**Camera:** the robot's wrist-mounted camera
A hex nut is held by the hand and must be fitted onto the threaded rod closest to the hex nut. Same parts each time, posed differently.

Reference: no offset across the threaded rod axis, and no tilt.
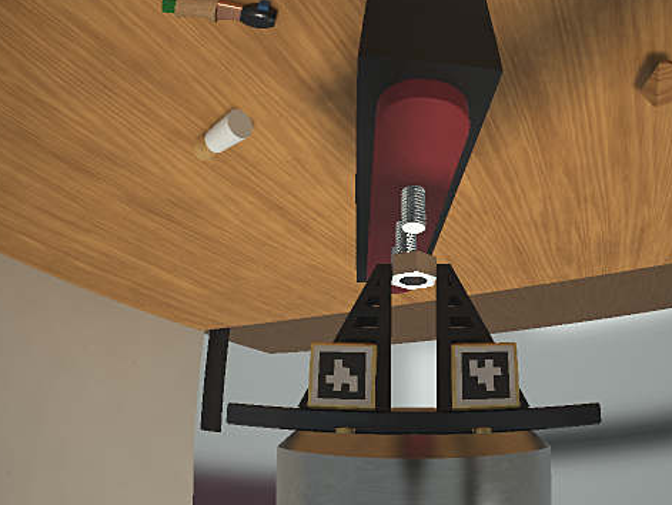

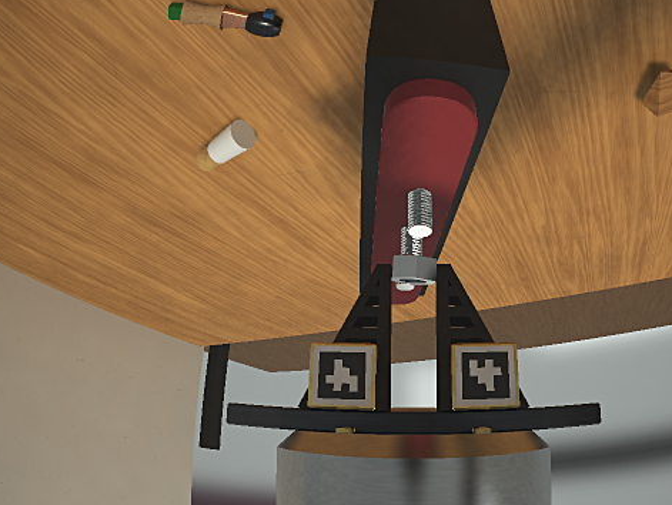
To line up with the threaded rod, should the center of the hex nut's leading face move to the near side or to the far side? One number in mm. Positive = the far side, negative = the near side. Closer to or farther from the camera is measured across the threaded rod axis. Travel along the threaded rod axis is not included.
-0.8
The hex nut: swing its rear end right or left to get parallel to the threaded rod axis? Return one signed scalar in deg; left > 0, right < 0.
-5
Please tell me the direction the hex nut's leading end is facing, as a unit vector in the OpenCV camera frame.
[0.08, -0.99, 0.15]

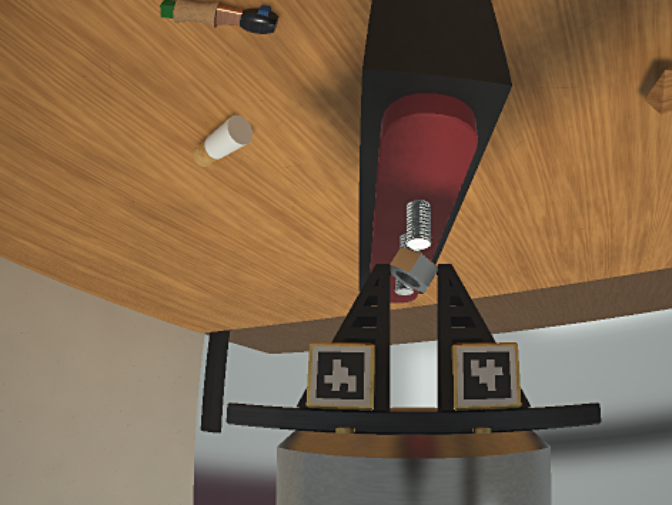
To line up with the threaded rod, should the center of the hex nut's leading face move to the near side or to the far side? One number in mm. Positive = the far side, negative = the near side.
0.0
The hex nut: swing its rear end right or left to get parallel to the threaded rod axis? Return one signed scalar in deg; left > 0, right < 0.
-30
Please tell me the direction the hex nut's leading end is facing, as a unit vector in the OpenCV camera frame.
[0.50, -0.82, 0.29]

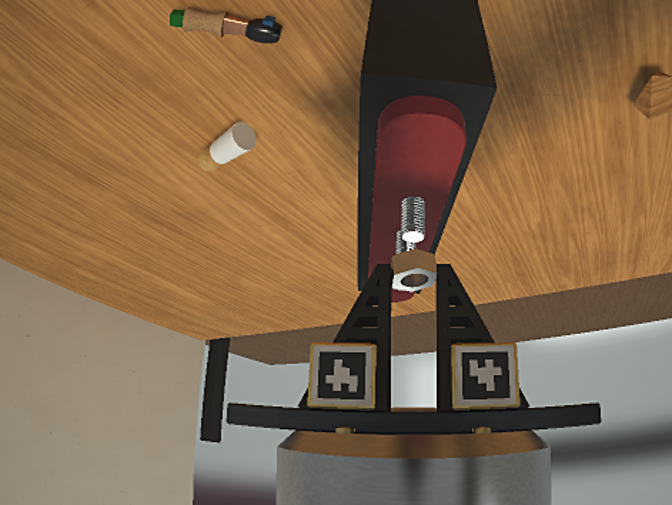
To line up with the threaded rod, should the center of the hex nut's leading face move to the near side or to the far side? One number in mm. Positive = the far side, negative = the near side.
+6.5
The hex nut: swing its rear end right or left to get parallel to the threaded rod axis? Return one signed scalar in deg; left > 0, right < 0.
+6
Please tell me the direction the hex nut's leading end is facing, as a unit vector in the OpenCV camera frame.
[-0.11, -0.87, 0.47]

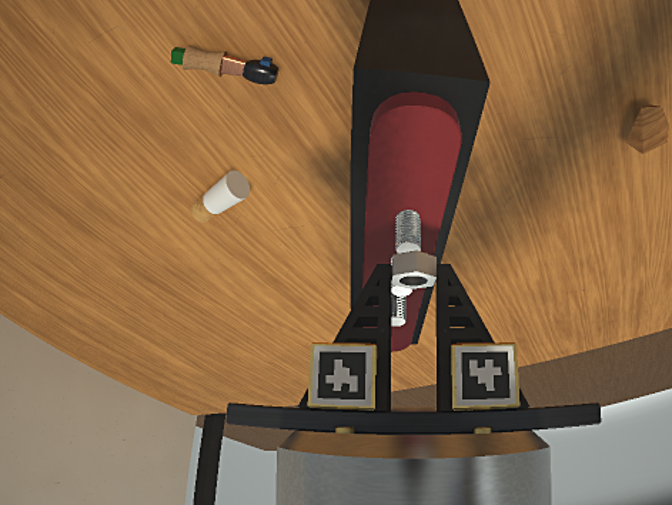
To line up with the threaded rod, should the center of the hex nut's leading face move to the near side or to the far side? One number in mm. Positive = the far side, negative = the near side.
-0.8
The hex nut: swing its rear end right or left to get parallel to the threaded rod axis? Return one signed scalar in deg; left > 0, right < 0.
-1
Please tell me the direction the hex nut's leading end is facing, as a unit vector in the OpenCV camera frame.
[0.00, -0.93, 0.37]
